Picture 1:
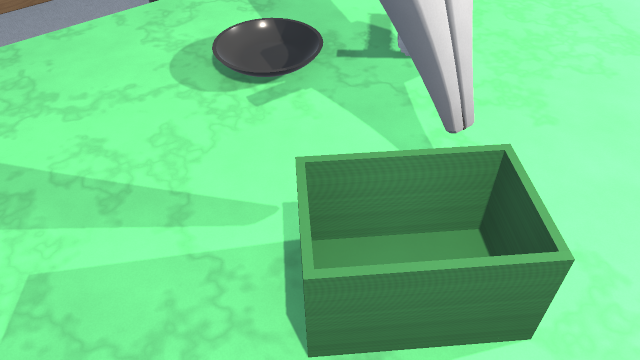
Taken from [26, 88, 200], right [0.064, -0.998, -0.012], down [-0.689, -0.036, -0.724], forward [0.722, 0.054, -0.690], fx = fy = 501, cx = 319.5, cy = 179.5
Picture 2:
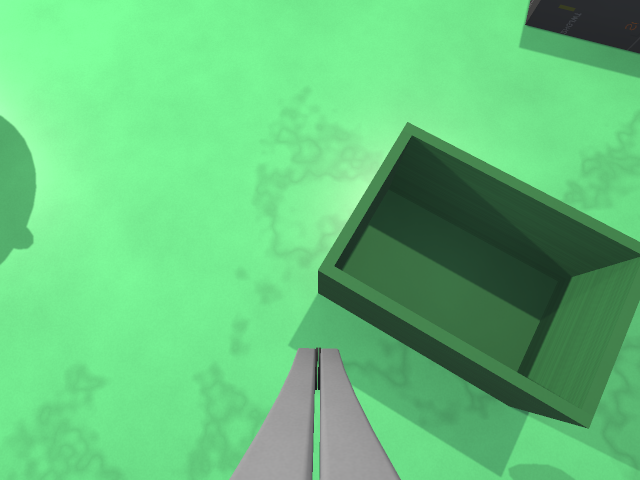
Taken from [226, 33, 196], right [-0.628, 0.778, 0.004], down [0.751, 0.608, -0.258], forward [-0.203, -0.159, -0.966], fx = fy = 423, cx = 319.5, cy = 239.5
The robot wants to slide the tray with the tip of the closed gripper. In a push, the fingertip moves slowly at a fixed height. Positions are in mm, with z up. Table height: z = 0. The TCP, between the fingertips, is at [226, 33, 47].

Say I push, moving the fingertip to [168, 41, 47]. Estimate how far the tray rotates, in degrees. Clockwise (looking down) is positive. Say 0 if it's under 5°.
21
